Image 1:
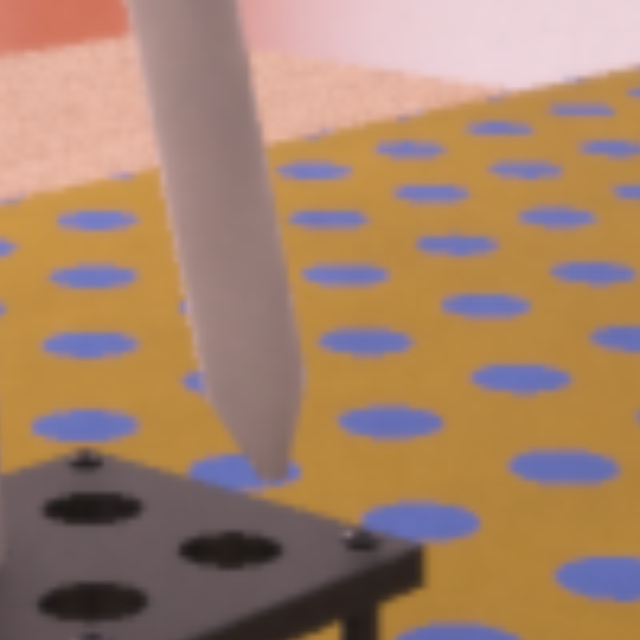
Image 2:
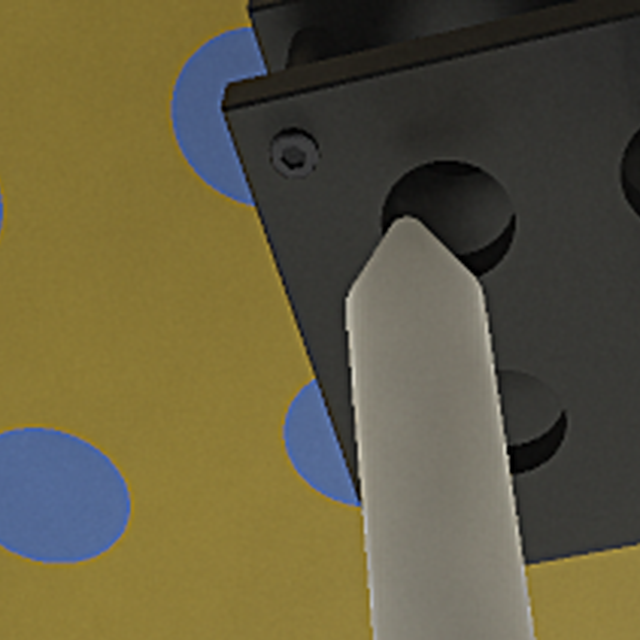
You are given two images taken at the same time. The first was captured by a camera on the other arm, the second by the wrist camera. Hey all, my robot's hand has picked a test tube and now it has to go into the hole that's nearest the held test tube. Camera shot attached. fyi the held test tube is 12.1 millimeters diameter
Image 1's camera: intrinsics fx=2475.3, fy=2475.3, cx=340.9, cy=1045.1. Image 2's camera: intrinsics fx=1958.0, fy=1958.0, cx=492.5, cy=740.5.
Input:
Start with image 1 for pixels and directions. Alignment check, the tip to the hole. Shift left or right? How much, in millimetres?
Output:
left, 5.2 mm
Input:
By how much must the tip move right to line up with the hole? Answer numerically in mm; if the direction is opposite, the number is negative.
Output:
-5.2
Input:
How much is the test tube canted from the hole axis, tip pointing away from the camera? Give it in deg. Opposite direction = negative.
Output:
-4
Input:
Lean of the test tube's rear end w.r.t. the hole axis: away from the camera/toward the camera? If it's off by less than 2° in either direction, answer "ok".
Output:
away
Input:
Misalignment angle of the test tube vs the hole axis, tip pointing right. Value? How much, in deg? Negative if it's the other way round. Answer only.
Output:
11
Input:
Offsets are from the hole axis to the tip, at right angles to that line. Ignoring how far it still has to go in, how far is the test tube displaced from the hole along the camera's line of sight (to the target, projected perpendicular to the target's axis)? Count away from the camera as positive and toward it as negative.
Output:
-1.4 mm
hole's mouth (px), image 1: (230, 550)
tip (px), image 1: (273, 478)
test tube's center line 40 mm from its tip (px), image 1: (205, 124)
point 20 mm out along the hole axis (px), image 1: (228, 384)
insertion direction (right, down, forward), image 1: [-0.01, 0.86, 0.51]
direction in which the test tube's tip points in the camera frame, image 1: [0.18, 0.88, 0.45]
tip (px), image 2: (406, 230)
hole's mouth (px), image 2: (448, 223)
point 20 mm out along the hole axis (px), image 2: (441, 331)
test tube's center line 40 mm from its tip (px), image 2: (443, 547)
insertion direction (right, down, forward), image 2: [0.01, -0.68, 0.74]
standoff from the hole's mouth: 9.2 mm
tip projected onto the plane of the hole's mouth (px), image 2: (410, 183)
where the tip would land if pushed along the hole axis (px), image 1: (274, 553)
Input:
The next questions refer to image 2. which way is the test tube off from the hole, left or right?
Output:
left
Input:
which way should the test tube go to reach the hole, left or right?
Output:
right
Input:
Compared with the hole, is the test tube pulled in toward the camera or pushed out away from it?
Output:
Pulled in
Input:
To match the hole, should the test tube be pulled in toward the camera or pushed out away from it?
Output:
Pushed out
